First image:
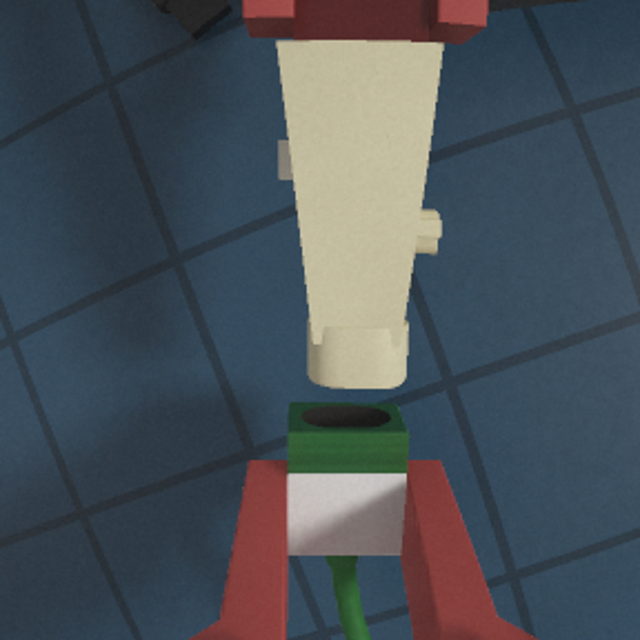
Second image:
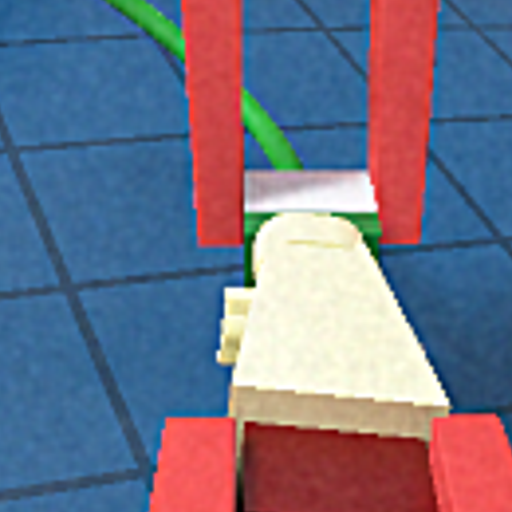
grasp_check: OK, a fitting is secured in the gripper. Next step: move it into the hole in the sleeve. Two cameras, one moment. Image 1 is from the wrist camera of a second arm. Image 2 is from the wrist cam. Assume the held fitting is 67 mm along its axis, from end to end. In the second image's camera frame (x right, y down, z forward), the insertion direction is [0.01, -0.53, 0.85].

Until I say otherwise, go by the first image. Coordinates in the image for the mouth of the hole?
[346, 416]
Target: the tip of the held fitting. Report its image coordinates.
[356, 378]
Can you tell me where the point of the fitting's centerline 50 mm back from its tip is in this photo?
[361, 60]
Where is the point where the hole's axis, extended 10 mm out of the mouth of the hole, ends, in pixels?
[347, 362]
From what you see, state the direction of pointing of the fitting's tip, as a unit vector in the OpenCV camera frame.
[0.00, 0.92, 0.39]
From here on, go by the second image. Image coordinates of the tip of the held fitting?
[309, 248]
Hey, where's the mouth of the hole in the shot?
[311, 280]
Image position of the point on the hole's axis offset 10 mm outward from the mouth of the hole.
[314, 311]
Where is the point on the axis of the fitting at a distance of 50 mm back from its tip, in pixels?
[329, 451]
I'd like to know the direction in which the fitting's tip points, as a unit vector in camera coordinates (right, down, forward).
[0.01, -0.53, 0.85]
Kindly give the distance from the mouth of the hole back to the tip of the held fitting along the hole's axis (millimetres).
10.1 mm
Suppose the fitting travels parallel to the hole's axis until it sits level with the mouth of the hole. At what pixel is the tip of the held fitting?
[306, 218]
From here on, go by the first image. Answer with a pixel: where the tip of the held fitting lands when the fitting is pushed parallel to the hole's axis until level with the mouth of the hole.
[355, 437]
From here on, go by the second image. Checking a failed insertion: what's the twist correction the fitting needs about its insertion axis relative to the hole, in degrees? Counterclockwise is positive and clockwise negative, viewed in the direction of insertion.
7°
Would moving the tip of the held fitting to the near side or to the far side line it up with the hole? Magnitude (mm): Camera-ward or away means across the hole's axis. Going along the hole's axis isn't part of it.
far side, 10.4 mm
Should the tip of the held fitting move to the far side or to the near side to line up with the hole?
far side
